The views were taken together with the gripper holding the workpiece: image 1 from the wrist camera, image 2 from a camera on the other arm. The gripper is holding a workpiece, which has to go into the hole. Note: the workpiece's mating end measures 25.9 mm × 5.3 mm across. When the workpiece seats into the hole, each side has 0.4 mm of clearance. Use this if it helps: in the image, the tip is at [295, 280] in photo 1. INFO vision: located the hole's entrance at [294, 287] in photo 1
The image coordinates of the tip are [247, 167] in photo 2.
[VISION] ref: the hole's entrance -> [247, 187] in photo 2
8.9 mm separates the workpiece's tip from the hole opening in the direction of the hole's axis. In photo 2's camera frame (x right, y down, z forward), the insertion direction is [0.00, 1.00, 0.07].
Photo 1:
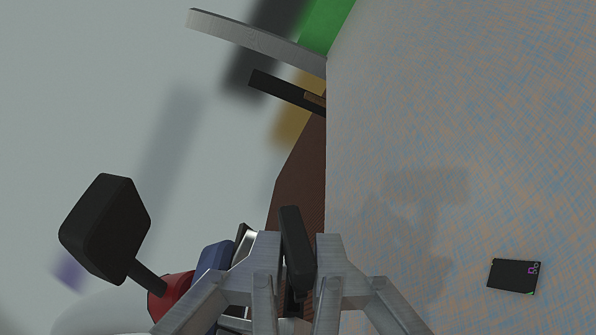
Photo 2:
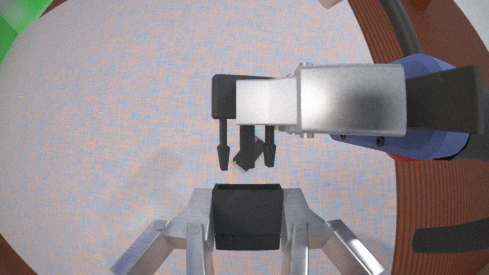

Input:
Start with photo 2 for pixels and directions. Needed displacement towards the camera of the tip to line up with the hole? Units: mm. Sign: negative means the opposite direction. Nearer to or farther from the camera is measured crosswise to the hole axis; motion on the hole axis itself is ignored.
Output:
0.0
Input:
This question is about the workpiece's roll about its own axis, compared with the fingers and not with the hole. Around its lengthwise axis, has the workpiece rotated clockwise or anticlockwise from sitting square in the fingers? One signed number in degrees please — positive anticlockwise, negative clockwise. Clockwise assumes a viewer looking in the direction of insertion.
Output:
15
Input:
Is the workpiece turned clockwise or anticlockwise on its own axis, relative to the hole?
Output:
anticlockwise
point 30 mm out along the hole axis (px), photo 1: [295, 260]
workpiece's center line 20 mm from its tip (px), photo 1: [295, 261]
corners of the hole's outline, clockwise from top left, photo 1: [290, 264], [302, 265], [299, 312], [286, 311]
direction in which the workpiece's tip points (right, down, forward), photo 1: [-0.03, 0.78, 0.62]
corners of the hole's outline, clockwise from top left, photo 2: [218, 184], [276, 184], [278, 188], [216, 188]
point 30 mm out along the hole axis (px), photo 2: [247, 119]
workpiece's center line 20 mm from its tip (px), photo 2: [247, 121]
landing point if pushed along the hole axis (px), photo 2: [247, 187]
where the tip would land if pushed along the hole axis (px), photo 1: [294, 287]
